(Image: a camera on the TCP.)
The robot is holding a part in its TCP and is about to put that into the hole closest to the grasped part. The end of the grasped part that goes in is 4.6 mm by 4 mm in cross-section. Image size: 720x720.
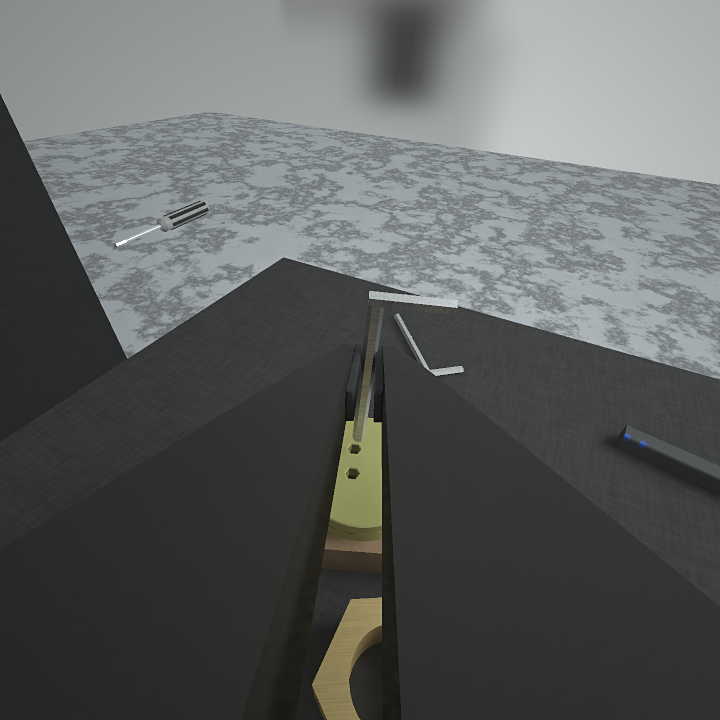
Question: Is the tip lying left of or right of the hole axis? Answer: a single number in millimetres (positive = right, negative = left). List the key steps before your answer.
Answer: Tip at (358, 437), hole at (354, 448)
Gap along the axis ≈ 7.9 mm
Pushed straight in, it lands at (357, 450)
Its miss has a component of 3.5 px right
Scale that way ≈ 2.56 px/mm
Offset = 3.5 / 2.56 = 1.4 mm
Answer: 1.4
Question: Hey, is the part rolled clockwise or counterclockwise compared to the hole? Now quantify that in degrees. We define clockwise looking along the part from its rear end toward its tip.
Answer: 0°
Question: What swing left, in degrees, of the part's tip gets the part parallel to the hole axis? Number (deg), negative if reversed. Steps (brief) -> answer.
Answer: Tip at (358, 437)
50 mm back along its center line: (372, 331)
If it were straight, that would be at (364, 330)
The difference has a component of 7.9 px right
At about 3.46 px/mm, that's 7.9 / 3.46 = 2.3 mm
Its rear end leans asin(2.3 / 50) = 3° that way, so its tip points left
Answer: -3
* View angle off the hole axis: 36°
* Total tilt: 3°
